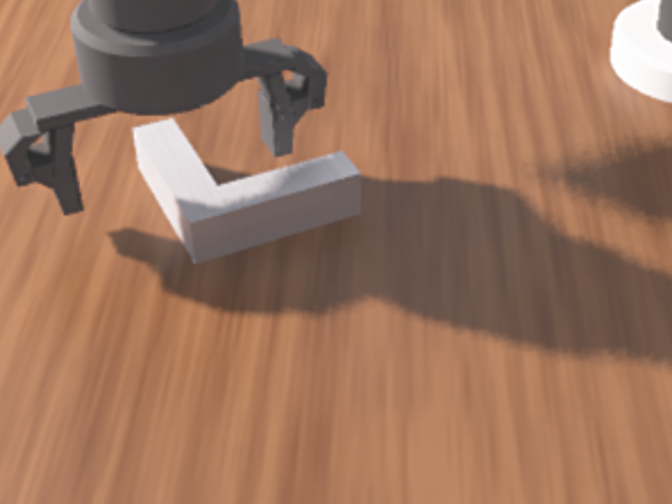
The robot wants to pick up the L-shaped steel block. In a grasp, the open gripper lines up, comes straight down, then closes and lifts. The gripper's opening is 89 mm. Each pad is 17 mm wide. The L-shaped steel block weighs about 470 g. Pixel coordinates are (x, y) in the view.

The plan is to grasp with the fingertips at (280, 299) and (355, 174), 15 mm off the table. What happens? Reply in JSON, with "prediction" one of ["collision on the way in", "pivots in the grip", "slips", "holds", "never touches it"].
{"prediction": "collision on the way in"}
